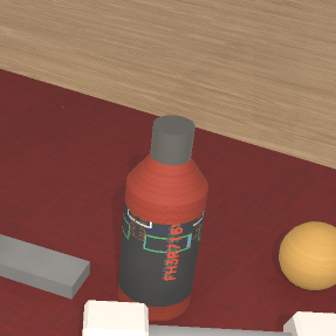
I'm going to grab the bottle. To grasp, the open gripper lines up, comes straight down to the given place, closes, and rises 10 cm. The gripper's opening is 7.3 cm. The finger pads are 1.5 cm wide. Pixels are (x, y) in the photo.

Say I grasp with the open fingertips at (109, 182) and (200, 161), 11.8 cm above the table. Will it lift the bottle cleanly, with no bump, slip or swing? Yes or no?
Yes
